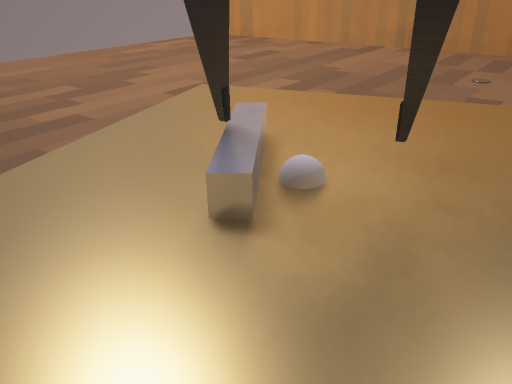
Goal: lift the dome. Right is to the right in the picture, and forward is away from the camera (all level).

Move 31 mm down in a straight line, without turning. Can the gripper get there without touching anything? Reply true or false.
false
